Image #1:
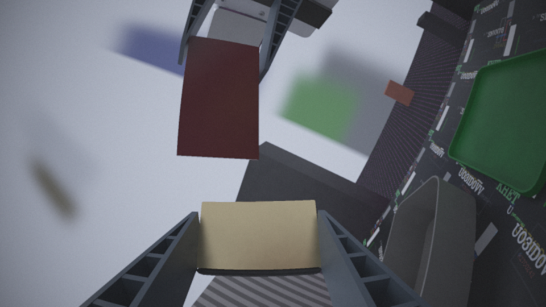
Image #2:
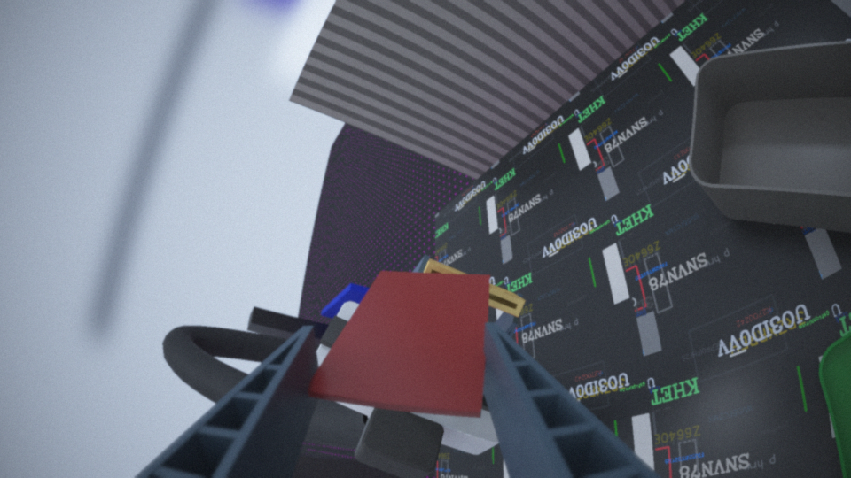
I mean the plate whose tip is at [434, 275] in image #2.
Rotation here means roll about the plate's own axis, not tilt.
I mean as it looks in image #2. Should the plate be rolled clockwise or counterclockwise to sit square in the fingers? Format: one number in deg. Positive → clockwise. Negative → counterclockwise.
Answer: 2

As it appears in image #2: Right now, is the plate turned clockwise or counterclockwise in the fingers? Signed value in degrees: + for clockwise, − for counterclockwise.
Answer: -2

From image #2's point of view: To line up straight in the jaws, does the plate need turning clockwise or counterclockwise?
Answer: Clockwise

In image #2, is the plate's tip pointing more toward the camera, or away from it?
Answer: Away
